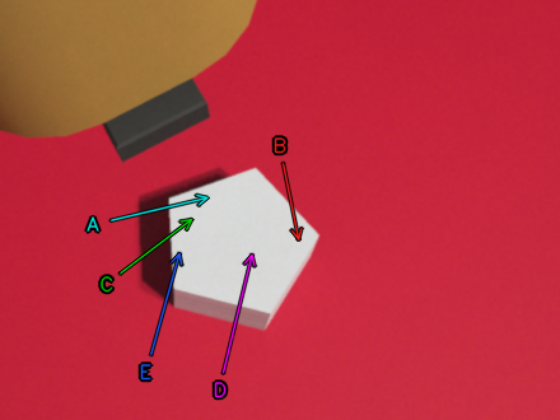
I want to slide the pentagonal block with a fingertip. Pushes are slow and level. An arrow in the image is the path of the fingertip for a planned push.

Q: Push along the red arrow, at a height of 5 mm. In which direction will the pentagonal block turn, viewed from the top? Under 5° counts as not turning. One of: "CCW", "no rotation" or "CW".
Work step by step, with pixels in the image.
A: The push goes from [283, 163] to [298, 239].
In the image, it goes mostly down.
The center of mass is at [235, 250]. Projected to the push's height, it's at [234, 255].
The push's line passes right of the center of mass.
Pushing down, right of the center of mass, turns it clockwise.
Answer: CW
